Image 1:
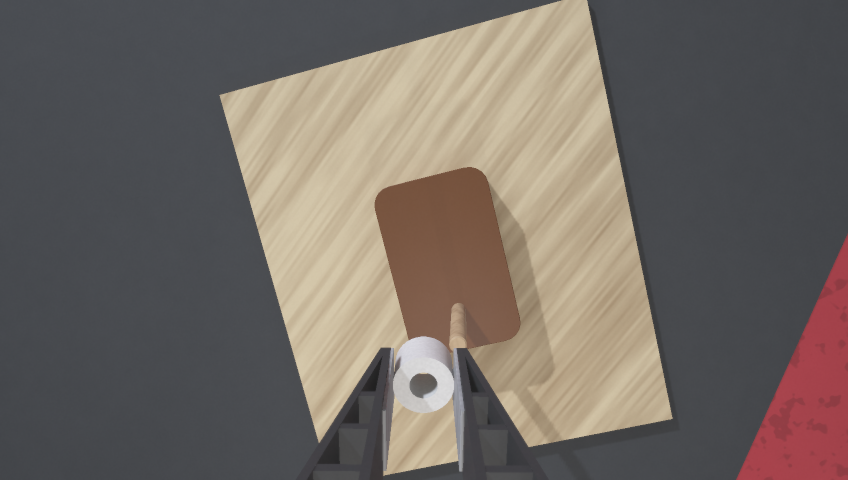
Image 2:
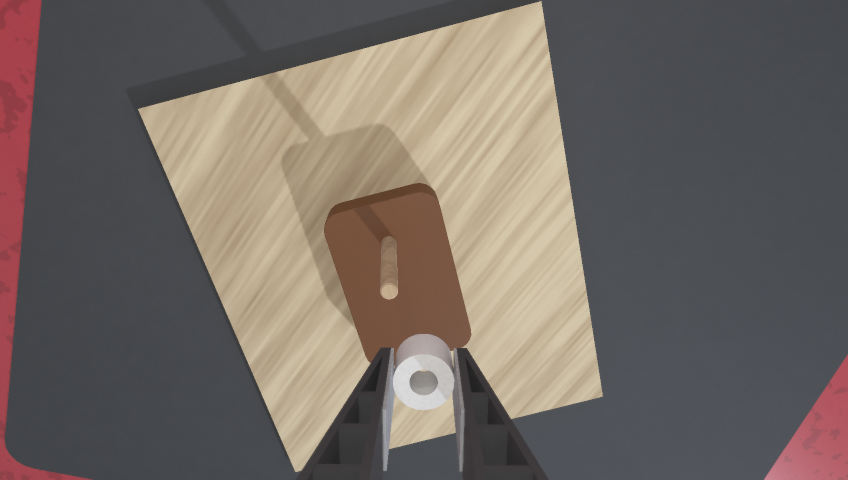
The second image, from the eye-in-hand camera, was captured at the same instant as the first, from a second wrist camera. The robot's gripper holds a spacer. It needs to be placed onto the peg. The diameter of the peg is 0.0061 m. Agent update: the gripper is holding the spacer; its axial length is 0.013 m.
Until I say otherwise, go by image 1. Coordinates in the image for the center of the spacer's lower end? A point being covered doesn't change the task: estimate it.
(423, 362)

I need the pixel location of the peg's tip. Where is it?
(458, 345)

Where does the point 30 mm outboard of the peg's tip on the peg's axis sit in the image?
(457, 379)

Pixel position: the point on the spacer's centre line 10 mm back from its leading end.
(423, 379)

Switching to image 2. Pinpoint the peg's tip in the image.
(389, 291)

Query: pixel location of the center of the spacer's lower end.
(423, 359)

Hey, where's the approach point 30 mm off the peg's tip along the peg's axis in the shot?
(389, 338)

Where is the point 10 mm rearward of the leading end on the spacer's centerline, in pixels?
(423, 376)

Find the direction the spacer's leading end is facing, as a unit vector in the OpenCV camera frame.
[0.00, -0.24, 0.97]

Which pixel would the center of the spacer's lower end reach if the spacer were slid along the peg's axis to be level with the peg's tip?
(417, 306)

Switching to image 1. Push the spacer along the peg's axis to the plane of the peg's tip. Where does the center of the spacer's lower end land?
(430, 328)

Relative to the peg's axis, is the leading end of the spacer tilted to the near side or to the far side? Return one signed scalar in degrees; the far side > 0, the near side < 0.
-6.0

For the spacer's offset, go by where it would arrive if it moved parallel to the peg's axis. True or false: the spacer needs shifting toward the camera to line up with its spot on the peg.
False

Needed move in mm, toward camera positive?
-4.8 mm

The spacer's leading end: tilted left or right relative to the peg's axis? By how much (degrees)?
Left, 4.3°

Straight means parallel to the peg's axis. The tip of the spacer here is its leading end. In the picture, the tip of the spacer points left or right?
left

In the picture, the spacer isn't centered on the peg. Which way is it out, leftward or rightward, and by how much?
Leftward, 10.0 mm

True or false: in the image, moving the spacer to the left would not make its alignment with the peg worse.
False

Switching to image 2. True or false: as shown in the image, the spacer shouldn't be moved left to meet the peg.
False

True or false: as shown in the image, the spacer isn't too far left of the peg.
True

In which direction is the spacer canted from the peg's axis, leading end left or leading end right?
Right

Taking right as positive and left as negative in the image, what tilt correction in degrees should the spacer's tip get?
-3.5°
